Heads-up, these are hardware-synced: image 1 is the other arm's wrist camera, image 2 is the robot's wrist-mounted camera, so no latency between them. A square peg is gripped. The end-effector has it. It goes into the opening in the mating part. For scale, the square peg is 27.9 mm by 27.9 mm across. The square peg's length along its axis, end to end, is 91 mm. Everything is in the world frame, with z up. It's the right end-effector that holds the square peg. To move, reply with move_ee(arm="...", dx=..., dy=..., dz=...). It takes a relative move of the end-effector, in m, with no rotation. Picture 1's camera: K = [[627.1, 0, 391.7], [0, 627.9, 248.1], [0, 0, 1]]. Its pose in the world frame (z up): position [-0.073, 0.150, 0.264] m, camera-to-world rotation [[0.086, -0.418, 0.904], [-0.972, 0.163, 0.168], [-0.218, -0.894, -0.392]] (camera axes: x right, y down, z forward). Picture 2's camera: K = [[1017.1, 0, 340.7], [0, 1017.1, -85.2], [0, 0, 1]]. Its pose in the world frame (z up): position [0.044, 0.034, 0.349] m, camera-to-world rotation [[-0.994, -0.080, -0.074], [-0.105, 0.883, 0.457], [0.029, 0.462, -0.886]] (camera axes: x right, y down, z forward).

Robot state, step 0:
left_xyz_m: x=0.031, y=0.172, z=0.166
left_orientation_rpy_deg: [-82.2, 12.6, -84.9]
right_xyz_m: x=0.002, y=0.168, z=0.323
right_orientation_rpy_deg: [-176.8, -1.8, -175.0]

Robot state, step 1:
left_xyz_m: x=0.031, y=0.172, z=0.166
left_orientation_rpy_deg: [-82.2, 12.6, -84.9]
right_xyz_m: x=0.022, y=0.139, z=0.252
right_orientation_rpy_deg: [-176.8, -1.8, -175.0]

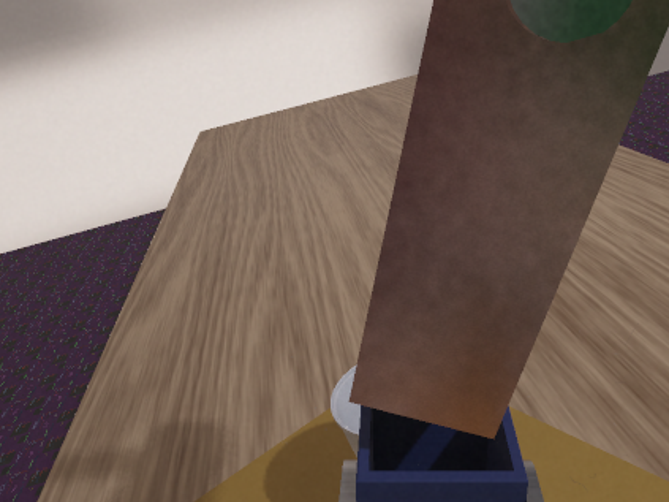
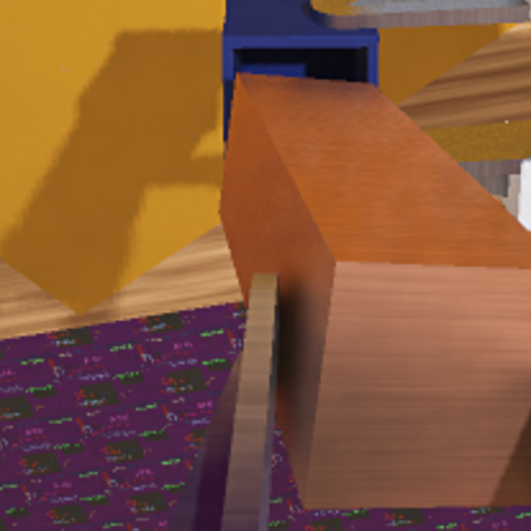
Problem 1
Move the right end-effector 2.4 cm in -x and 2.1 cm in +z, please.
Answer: move_ee(arm="right", dx=-0.024, dy=0.000, dz=0.021)
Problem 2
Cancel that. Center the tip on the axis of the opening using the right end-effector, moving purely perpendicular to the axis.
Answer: move_ee(arm="right", dx=-0.001, dy=-0.002, dz=0.000)
